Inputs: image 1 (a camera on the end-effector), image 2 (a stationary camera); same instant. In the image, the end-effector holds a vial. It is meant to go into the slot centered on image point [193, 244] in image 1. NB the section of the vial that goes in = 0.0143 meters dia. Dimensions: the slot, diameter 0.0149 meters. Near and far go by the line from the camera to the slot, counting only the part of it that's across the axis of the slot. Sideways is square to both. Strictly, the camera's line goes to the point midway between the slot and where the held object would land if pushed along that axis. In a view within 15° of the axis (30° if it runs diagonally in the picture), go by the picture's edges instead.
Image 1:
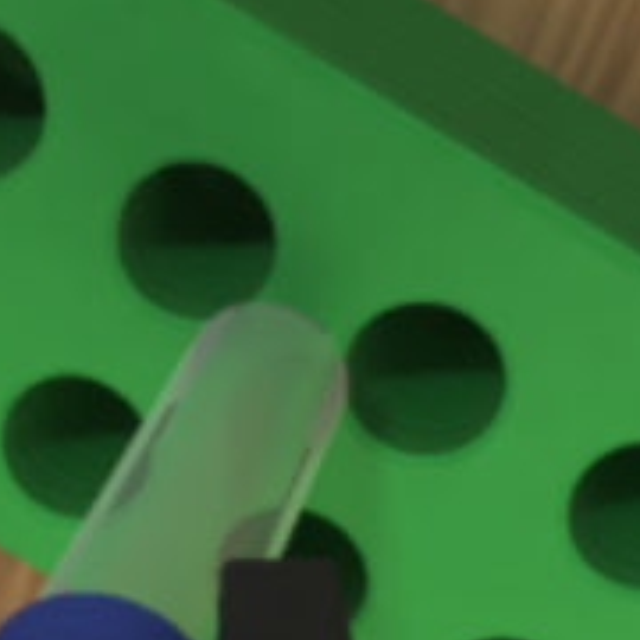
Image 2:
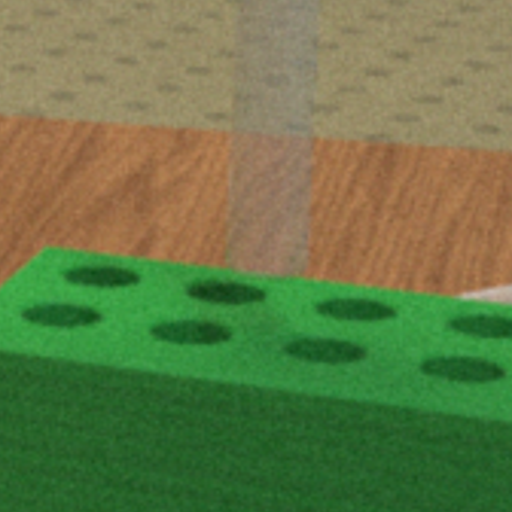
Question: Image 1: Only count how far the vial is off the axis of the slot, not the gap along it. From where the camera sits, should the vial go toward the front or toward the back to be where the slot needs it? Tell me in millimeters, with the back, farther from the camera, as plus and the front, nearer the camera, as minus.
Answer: -2 mm
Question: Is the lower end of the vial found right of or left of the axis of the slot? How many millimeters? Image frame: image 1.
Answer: right, 12 mm
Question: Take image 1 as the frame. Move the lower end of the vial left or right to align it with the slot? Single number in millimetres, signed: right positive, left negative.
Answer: -12
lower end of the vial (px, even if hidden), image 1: [267, 376]
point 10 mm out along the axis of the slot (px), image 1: [169, 281]
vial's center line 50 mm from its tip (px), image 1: [134, 635]
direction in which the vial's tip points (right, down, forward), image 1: [0.26, -0.49, 0.83]
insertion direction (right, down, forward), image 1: [0.26, -0.49, 0.83]
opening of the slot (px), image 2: [325, 347]
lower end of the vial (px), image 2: [266, 269]
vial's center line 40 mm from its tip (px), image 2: [275, 49]
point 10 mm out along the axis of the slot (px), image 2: [327, 293]
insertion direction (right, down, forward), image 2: [0.00, 0.97, 0.25]
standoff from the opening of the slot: 12 mm
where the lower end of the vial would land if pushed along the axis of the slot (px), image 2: [263, 335]
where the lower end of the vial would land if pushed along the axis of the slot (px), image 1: [292, 327]
